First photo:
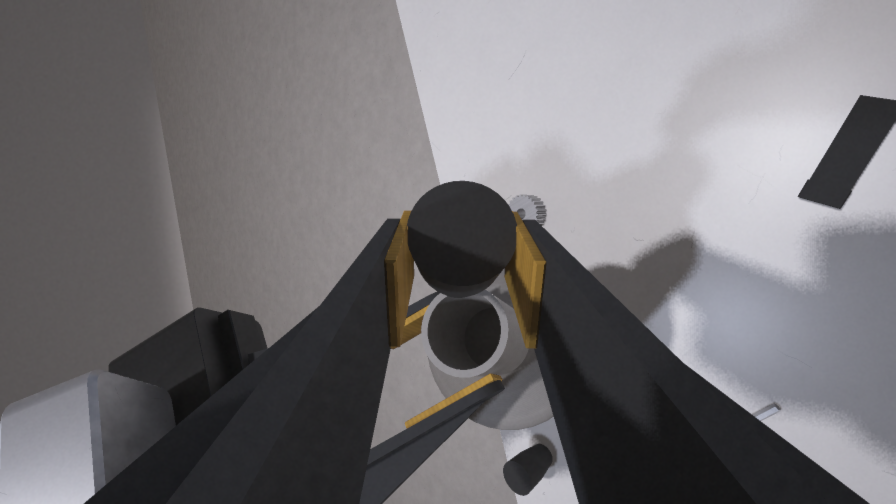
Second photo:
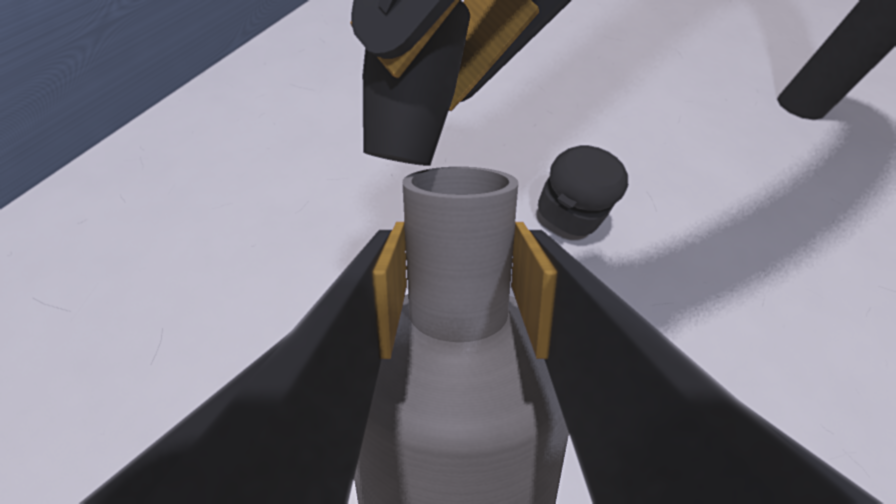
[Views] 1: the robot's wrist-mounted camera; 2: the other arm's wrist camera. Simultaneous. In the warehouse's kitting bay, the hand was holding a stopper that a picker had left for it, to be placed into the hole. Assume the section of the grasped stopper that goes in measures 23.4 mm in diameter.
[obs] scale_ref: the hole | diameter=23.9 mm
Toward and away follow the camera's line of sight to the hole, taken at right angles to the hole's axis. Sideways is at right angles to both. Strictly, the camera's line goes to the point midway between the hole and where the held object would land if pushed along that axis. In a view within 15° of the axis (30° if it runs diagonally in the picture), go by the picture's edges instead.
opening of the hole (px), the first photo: (463, 329)
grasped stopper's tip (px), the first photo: (457, 270)
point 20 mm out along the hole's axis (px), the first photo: (438, 322)
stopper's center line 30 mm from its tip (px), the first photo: (460, 241)
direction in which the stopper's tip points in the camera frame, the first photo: [0.00, 0.28, 0.96]
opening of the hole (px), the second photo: (460, 180)
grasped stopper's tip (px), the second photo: (397, 159)
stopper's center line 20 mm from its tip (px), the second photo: (409, 79)
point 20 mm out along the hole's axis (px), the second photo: (461, 91)
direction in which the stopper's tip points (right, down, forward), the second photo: [-0.17, 0.98, 0.13]
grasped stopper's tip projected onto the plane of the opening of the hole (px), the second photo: (398, 171)
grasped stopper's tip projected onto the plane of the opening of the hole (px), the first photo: (461, 272)

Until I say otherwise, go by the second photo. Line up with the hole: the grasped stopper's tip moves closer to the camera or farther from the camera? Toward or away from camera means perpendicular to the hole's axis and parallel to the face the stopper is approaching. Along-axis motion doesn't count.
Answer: closer

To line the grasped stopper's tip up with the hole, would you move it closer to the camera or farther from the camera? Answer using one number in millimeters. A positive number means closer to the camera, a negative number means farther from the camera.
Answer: 9.0

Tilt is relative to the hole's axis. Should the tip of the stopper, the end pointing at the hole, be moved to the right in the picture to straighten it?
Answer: Yes

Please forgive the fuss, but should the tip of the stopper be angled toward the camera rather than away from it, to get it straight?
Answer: No

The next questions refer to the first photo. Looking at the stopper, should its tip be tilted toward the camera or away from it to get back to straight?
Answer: toward

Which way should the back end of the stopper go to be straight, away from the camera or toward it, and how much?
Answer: Away from the camera, 19 degrees.
